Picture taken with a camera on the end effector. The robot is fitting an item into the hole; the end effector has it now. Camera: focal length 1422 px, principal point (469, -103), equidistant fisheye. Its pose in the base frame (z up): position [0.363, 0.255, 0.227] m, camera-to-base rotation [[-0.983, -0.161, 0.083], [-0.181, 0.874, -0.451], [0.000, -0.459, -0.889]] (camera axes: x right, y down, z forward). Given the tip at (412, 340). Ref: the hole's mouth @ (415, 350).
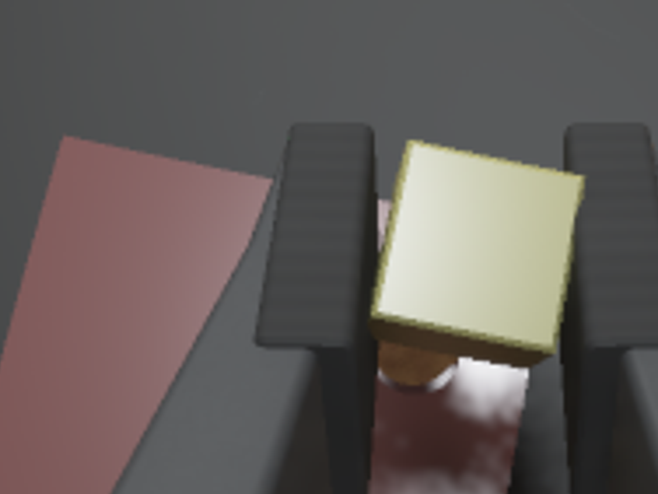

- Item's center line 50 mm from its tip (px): (452, 285)
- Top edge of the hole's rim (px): (415, 307)
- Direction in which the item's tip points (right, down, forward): [-0.12, 0.41, 0.90]
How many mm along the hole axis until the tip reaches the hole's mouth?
Can't tell exactly when looking along the axis: about 4 to 26 mm. A look from the side would settle it.
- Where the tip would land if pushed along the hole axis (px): (415, 351)
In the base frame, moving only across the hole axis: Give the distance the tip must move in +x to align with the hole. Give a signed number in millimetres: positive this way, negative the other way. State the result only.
0.0
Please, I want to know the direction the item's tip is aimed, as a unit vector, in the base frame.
[0.13, -0.03, -0.99]
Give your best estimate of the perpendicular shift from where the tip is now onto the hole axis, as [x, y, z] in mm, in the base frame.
[0.0, -0.1, 0.0]
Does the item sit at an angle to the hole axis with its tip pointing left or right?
Left
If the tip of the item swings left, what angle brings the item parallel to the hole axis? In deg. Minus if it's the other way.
-7
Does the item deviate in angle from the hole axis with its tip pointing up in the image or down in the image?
Up
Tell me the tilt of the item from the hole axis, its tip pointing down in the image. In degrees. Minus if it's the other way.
-3
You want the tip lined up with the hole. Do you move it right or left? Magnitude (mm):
0.0 mm
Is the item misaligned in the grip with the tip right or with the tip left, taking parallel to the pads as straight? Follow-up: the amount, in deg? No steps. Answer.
Left, 7 degrees
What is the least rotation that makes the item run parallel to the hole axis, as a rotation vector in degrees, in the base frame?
[2, 7, 0]
